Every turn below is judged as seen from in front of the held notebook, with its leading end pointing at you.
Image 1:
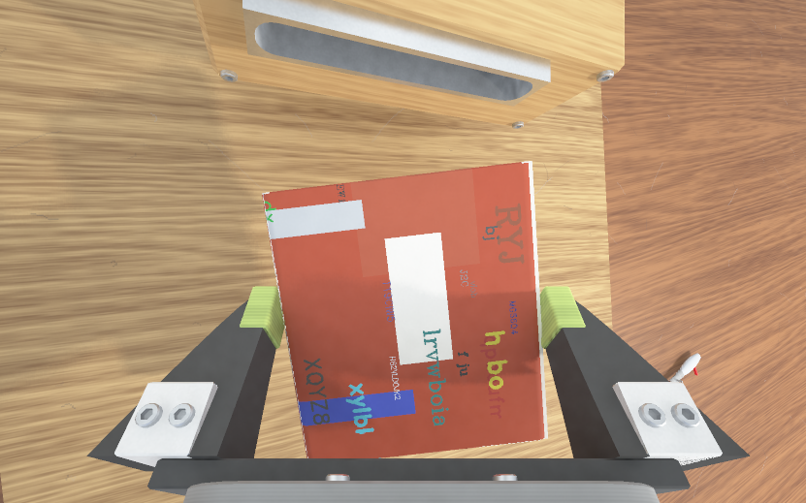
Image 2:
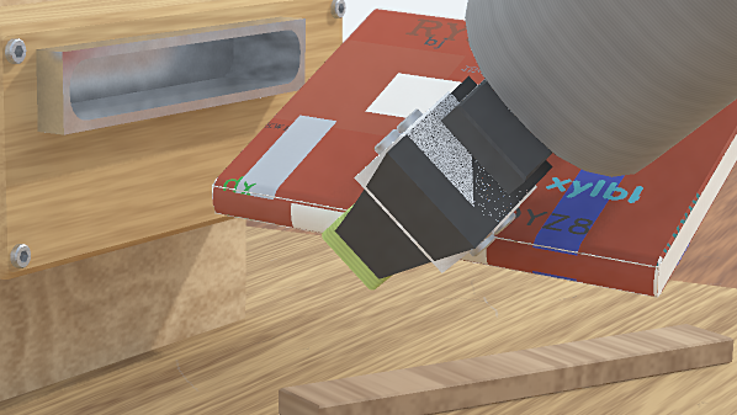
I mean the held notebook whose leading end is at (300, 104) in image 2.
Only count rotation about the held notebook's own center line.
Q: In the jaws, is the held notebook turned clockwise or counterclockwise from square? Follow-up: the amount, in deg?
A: 0 degrees

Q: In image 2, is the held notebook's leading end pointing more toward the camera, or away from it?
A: Away
